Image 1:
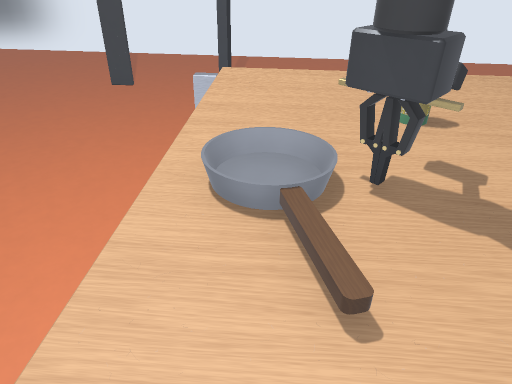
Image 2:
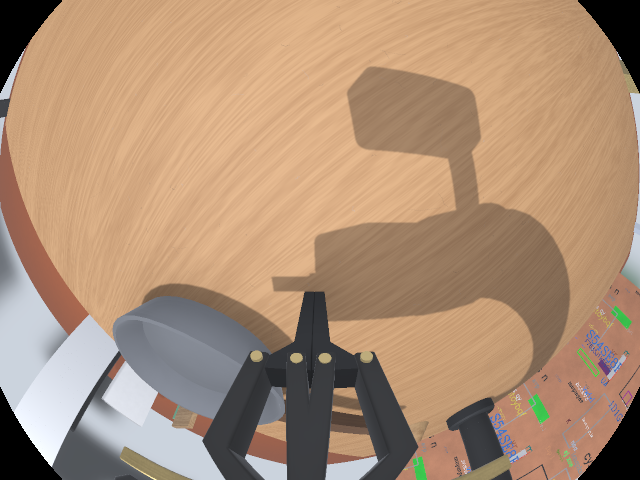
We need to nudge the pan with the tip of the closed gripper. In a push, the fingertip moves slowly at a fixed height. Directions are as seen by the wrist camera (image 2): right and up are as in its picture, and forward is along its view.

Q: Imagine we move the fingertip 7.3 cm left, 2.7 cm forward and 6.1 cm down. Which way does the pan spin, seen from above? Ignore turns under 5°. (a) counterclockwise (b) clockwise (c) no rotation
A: c
